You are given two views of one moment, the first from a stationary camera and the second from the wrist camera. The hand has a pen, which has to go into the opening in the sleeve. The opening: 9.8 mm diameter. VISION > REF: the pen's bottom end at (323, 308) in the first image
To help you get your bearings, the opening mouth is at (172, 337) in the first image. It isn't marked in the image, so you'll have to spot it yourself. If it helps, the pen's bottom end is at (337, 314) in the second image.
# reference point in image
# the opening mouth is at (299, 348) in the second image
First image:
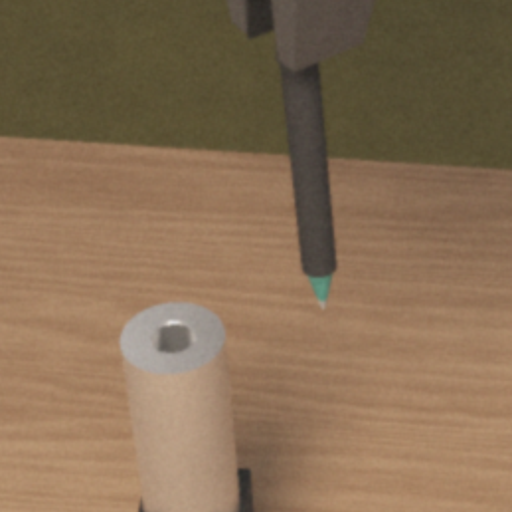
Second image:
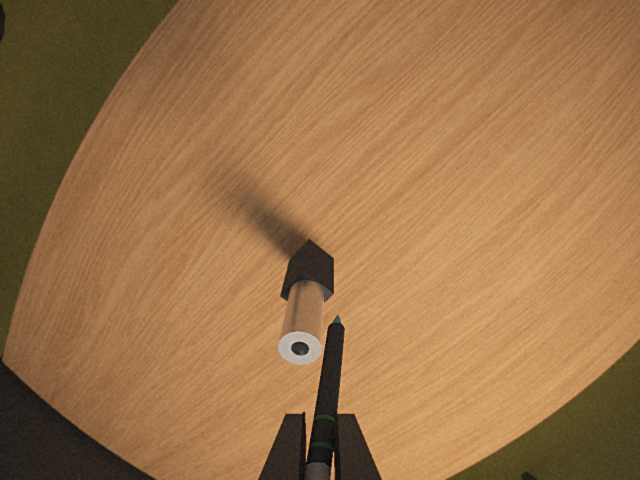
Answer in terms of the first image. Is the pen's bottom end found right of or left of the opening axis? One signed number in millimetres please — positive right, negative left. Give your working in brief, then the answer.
Leading end at (323, 308), opening at (172, 337)
Gap along the axis ≈ 7.4 mm
Pushed straight in, it lands at (324, 332)
Its miss has a component of 151.4 px right
Scale that way ≈ 4.43 px/mm
Offset = 151.4 / 4.43 = 34.2 mm
Answer: 34.2
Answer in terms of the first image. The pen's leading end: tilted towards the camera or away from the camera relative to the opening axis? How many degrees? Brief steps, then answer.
If it were straight, the pen would be seen about 48° from end-on
It's seen about 51° from end-on
Its rear end leans 51 - 48 = 3° away from the camera, so its leading end points towards the camera
Answer: 3 degrees towards
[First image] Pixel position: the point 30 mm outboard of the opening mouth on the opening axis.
(161, 234)
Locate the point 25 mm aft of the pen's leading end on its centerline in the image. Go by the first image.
(314, 217)
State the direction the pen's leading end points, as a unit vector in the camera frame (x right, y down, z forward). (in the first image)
[0.05, 0.81, 0.59]
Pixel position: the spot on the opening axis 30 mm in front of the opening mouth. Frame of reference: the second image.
(294, 388)
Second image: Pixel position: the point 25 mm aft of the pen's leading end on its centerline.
(333, 348)
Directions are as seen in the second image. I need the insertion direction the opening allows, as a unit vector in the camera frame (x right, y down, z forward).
[0.03, -0.38, 0.93]
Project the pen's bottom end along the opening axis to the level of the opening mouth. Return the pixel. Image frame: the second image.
(337, 306)
